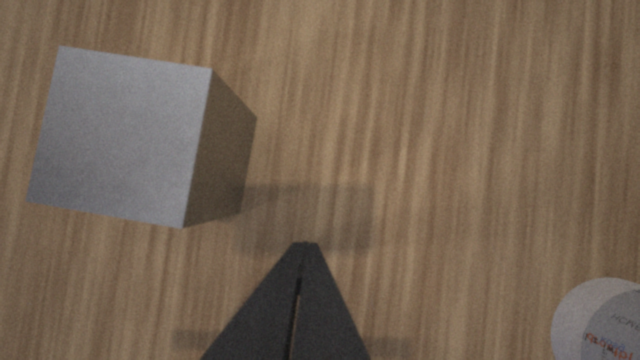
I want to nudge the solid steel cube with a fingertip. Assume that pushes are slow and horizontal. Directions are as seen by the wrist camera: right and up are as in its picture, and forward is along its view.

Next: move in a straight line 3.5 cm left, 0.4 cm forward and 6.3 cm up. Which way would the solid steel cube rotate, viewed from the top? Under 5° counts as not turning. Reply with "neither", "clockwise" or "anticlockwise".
anticlockwise
